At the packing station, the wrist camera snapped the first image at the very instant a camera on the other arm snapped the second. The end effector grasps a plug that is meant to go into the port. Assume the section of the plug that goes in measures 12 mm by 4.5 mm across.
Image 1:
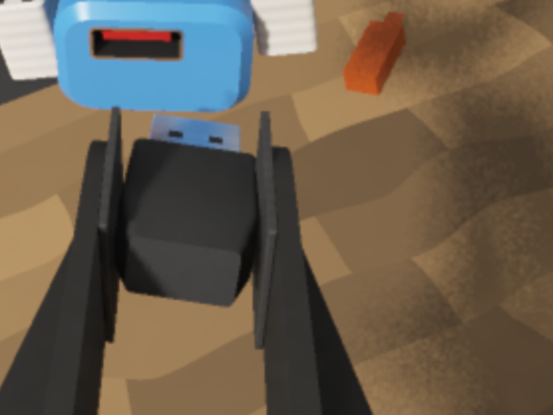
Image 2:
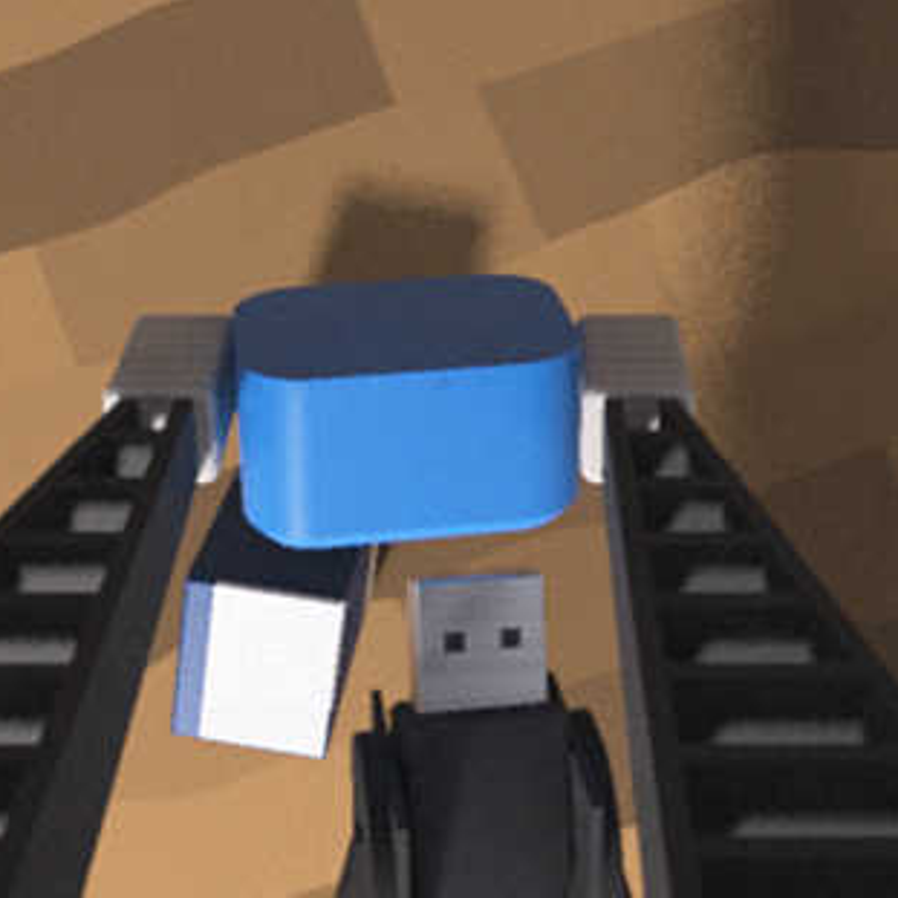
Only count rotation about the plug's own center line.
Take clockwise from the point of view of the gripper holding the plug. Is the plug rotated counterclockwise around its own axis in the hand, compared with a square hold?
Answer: no
